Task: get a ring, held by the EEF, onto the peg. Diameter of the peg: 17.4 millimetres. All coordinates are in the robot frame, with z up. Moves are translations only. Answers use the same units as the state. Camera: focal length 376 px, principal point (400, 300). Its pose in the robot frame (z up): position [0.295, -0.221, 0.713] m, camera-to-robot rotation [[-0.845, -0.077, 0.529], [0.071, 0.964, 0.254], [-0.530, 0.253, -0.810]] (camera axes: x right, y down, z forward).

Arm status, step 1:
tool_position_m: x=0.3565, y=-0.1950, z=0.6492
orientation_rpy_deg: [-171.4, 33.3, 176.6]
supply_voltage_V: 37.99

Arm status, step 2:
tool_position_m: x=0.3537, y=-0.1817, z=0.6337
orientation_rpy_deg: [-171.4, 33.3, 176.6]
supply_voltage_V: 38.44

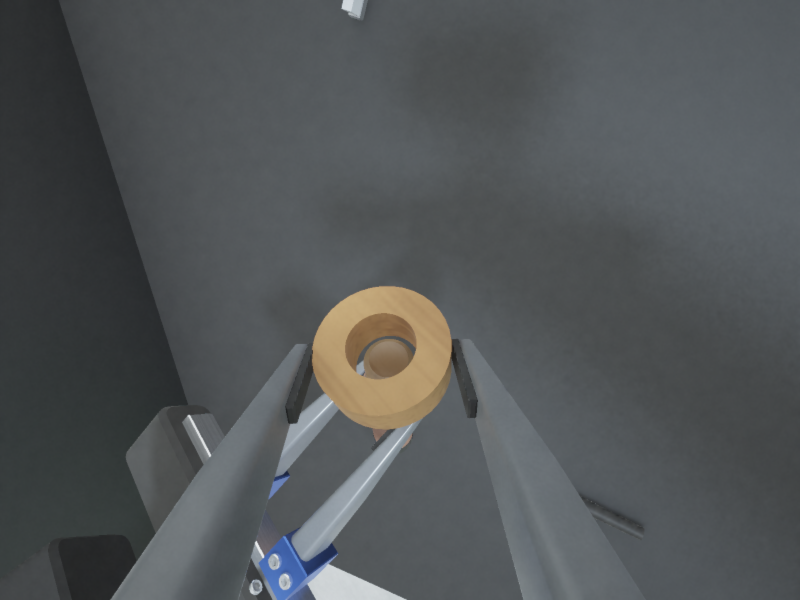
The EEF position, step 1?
x=0.3565, y=-0.1950, z=0.6492

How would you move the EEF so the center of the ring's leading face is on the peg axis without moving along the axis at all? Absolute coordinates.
x=0.3570, y=-0.1873, z=0.6284

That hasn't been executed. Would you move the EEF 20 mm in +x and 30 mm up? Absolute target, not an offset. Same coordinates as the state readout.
x=0.3737, y=-0.1817, z=0.6637
